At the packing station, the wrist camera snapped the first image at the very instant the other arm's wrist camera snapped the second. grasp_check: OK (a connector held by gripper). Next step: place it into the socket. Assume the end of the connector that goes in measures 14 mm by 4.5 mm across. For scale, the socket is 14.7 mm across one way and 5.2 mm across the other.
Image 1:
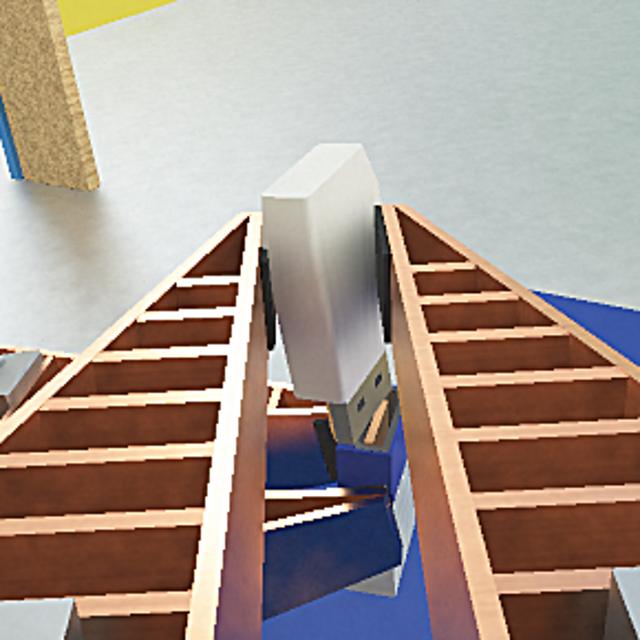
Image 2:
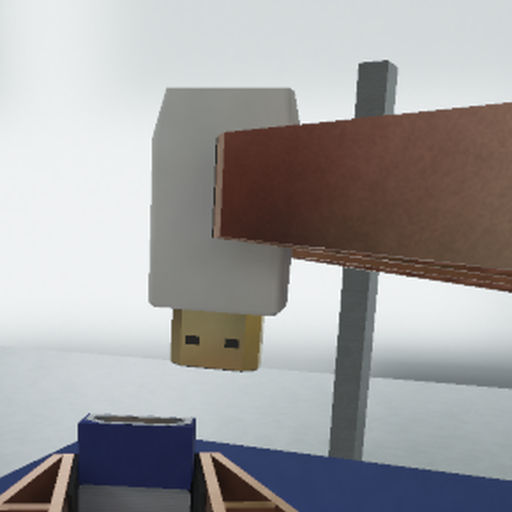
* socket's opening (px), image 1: (376, 416)
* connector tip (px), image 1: (360, 414)
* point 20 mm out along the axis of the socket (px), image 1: (372, 307)
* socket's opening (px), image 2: (138, 420)
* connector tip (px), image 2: (213, 366)
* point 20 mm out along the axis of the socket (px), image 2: (140, 291)
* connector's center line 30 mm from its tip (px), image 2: (226, 156)
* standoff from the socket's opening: 8.9 mm
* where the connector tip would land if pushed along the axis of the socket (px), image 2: (211, 422)
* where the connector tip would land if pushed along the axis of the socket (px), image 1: (362, 463)
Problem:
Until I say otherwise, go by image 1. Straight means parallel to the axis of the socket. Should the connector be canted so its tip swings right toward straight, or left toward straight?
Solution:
Left
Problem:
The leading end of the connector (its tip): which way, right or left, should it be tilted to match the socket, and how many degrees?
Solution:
Left, 7°
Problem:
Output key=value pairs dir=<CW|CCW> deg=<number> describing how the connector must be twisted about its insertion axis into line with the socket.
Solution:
dir=CCW deg=11
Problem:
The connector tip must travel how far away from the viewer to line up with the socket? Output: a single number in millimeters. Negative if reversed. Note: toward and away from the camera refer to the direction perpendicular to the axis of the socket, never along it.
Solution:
11.4
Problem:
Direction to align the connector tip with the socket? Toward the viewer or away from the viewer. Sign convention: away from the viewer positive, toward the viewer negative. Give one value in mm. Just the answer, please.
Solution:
11.4
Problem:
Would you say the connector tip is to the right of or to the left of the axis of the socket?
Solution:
left
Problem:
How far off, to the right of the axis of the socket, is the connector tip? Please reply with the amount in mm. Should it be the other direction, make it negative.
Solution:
-2.4
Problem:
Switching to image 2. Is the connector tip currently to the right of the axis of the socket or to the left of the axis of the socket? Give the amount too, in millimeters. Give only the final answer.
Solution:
right, 11.7 mm
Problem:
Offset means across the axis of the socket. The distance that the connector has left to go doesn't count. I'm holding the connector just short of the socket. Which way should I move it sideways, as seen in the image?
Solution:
Left.
